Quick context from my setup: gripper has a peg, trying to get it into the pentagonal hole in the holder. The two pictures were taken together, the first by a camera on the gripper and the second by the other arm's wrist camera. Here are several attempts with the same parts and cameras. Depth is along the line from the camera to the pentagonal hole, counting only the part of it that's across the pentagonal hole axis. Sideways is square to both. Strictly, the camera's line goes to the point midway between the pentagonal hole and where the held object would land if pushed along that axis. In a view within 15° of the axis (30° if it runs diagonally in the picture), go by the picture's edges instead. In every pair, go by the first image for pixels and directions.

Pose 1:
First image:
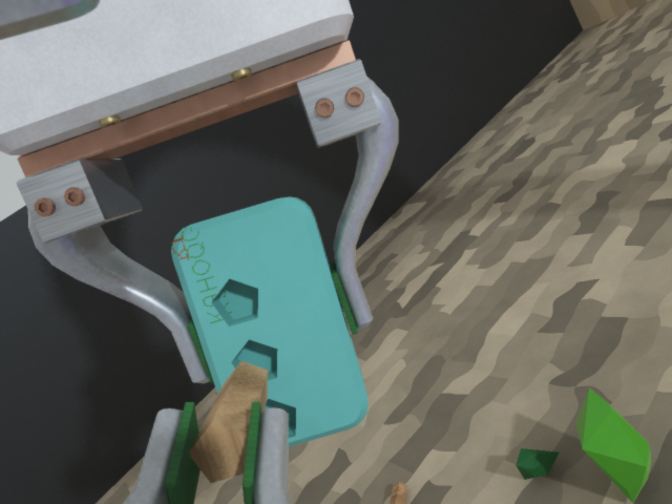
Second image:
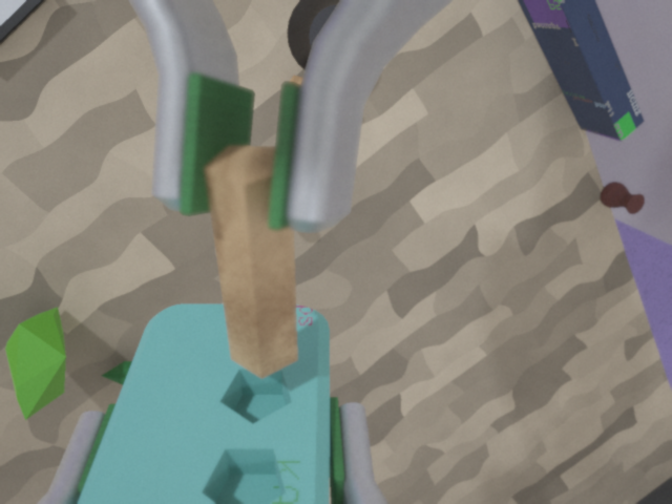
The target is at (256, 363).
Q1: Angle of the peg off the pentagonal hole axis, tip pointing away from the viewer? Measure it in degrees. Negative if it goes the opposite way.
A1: 0
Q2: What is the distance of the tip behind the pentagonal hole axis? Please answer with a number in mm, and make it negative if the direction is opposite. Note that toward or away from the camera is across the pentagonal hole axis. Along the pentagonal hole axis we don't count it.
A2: 2.9
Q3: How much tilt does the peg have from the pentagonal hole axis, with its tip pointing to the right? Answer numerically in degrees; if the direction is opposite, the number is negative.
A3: 0
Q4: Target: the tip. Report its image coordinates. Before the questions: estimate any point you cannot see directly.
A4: (248, 383)
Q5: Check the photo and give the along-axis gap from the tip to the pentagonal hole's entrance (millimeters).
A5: 8.7

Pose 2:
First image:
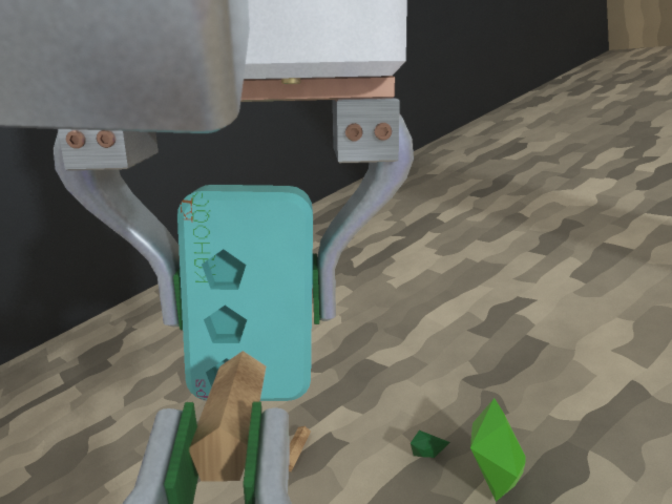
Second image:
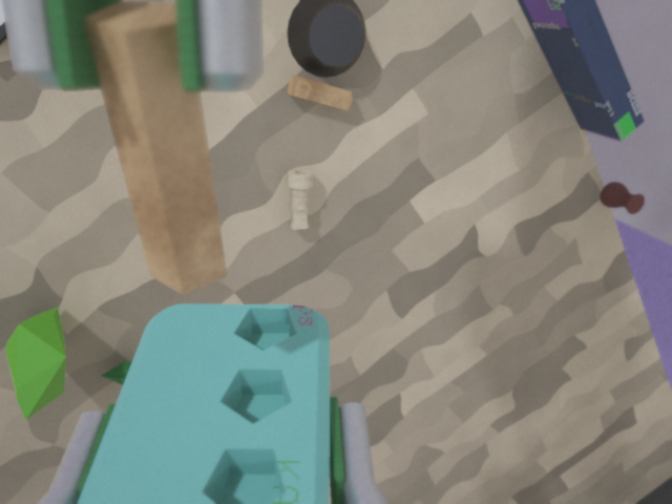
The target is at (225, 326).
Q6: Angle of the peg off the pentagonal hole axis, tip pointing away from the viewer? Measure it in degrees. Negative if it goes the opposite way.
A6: 3
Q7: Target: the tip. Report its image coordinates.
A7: (243, 373)
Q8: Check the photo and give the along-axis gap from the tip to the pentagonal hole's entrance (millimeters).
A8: 28.5
